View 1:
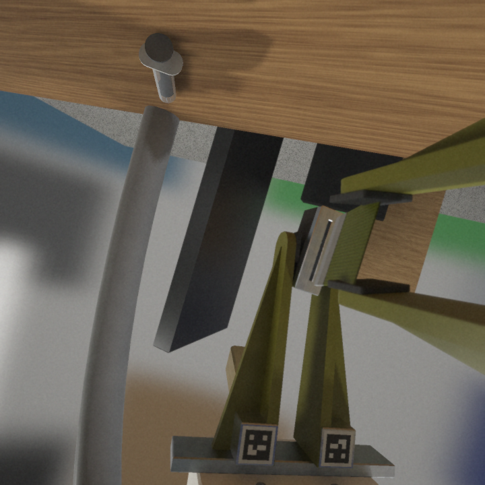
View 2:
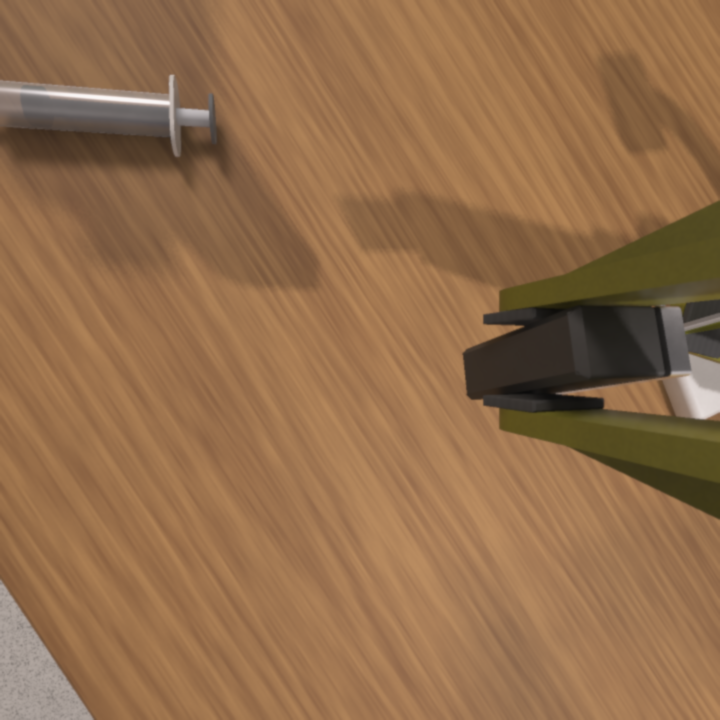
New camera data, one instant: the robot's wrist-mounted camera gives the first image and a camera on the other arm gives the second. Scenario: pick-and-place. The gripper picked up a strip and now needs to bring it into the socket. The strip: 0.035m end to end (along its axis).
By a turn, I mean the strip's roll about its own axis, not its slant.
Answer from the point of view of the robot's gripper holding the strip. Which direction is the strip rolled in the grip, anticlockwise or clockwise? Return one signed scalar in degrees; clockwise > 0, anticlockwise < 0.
21

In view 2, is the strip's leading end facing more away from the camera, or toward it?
Toward

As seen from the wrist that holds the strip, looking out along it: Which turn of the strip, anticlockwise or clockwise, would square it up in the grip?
Anticlockwise

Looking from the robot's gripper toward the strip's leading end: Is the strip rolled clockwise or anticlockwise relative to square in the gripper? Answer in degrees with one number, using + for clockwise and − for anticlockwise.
21

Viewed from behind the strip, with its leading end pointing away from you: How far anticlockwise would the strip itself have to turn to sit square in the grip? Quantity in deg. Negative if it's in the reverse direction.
21
